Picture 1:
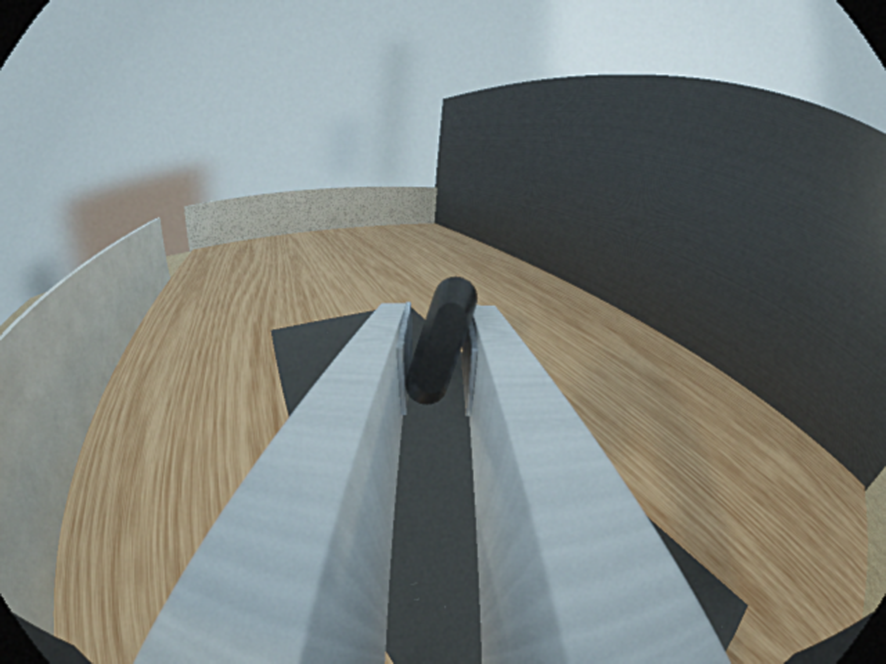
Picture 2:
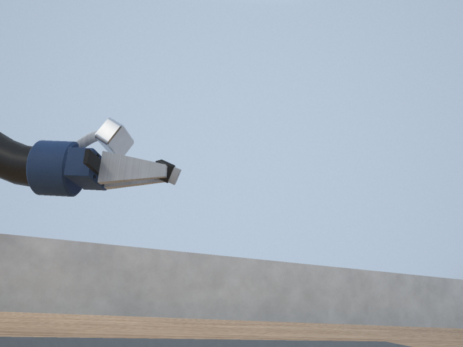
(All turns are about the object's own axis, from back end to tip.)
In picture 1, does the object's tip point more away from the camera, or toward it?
Away
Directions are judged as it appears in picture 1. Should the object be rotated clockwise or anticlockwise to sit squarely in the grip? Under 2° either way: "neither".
Anticlockwise
